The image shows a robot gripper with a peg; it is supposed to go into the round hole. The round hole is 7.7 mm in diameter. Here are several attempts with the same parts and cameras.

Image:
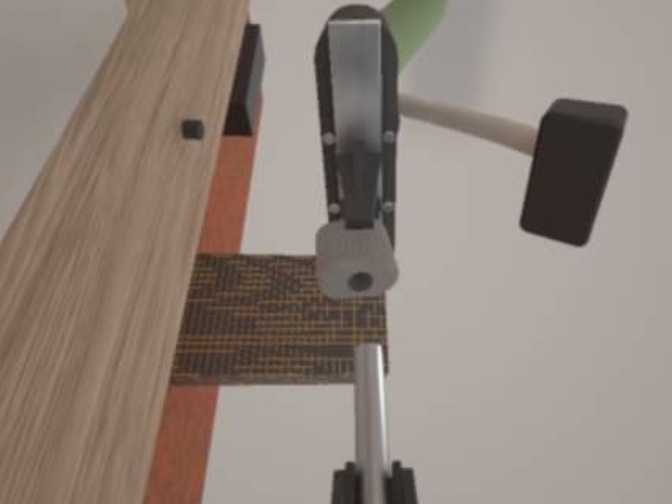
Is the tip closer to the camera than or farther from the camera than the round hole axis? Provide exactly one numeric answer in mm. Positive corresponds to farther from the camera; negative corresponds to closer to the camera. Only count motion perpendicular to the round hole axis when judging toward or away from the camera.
-3
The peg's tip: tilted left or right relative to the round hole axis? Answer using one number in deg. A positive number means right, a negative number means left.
7
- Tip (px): (368, 351)

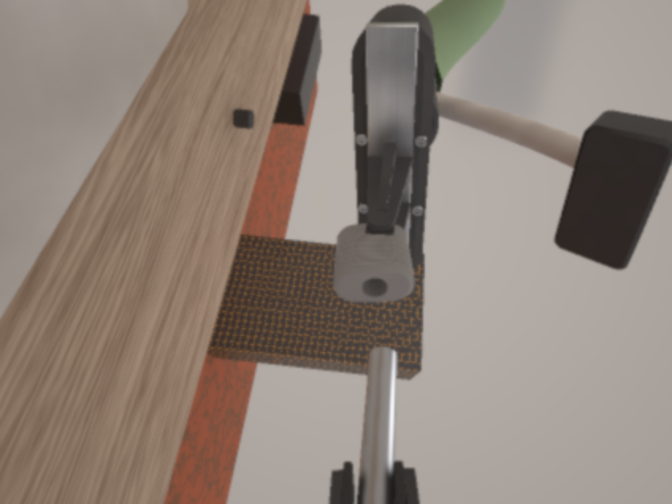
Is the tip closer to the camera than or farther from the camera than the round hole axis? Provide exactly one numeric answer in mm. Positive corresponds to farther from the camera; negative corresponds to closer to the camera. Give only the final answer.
-4
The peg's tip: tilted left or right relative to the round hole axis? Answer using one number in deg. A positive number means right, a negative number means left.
5
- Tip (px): (383, 355)

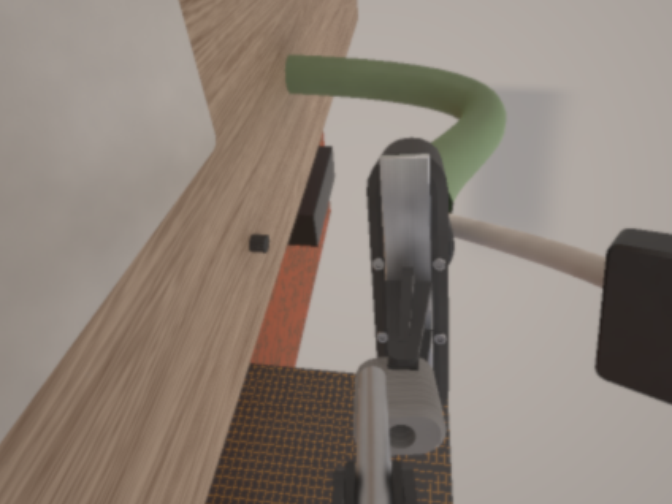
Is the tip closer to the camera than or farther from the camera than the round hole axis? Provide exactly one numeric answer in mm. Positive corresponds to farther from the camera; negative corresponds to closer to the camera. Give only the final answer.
-19
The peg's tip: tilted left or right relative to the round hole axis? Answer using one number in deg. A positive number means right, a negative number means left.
0
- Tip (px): (372, 377)

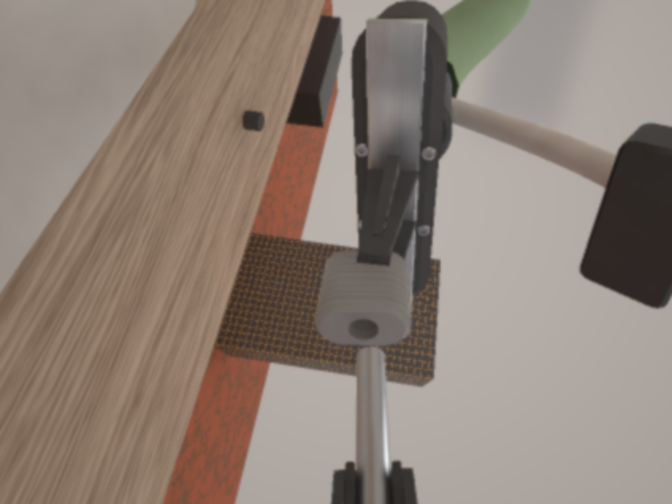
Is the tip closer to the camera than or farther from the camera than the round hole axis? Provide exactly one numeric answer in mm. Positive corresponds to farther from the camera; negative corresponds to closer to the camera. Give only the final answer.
0
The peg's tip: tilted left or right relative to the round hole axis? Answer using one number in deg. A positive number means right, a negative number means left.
-3
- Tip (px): (370, 355)

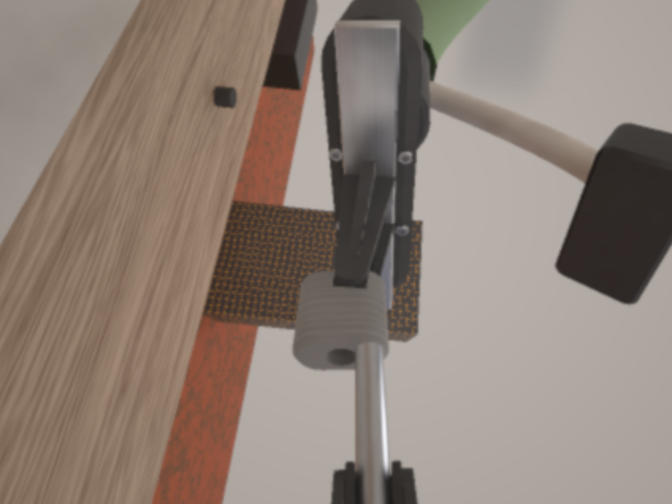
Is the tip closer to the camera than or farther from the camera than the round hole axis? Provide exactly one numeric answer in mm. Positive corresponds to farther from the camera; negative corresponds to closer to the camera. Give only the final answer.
-7
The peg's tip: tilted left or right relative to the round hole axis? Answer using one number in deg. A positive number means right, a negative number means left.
-1
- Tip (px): (368, 350)

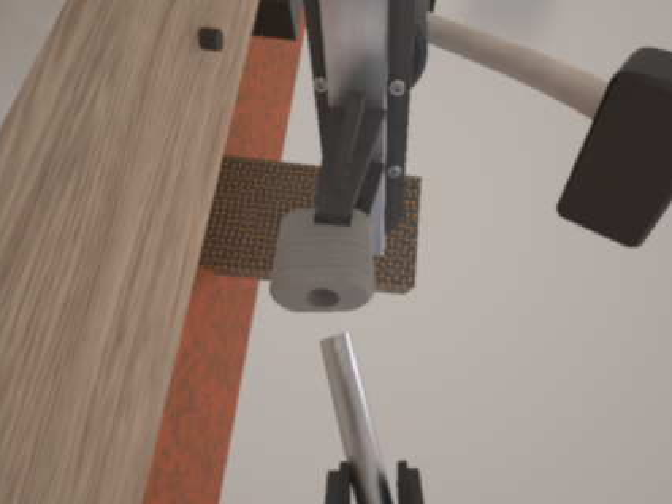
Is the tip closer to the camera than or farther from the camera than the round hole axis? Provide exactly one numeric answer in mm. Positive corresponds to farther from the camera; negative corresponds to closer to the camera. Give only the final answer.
-2
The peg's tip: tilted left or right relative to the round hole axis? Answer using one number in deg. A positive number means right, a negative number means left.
-17
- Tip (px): (334, 337)

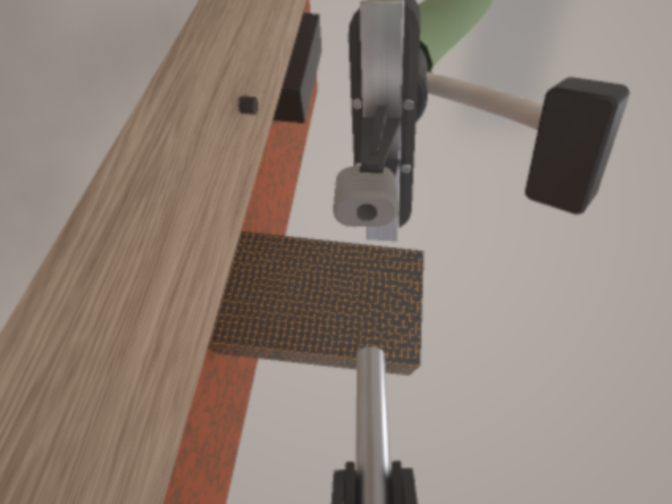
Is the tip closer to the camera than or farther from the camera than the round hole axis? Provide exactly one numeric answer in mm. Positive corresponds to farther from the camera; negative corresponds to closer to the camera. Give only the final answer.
0
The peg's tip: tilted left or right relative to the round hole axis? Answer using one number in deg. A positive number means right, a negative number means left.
0
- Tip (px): (370, 355)

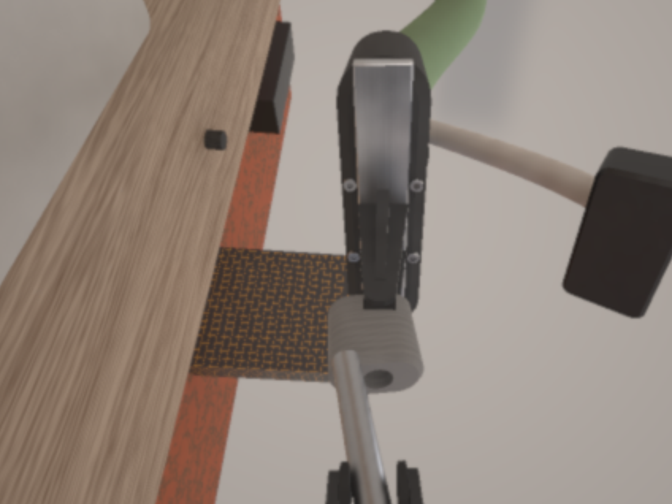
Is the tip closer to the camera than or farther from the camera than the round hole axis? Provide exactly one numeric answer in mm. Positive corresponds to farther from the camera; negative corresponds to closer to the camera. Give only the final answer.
-10
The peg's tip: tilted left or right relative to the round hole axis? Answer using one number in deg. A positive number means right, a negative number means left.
-7
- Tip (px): (345, 359)
